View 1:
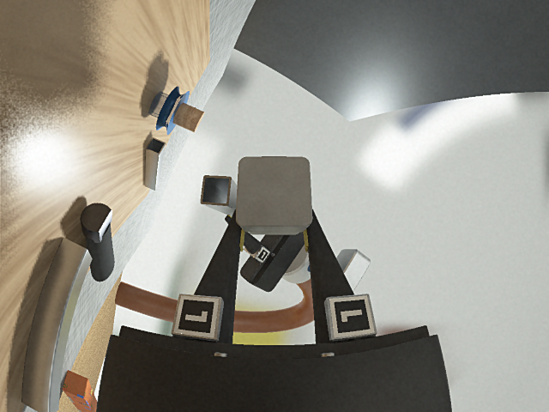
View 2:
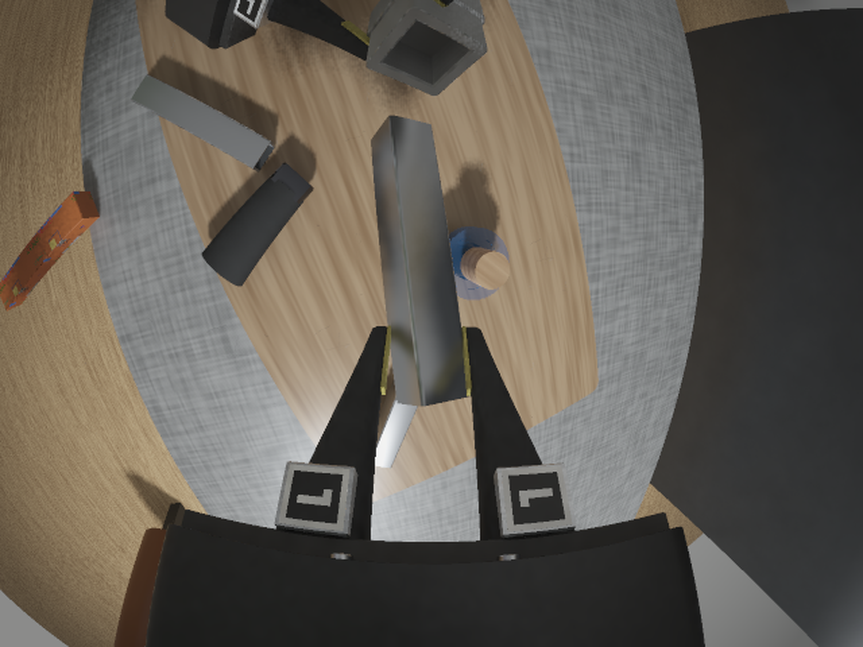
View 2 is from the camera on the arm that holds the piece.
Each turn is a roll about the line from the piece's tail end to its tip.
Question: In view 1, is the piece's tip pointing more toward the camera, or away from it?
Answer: toward

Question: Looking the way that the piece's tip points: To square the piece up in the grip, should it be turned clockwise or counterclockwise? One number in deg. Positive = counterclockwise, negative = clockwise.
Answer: 30.6
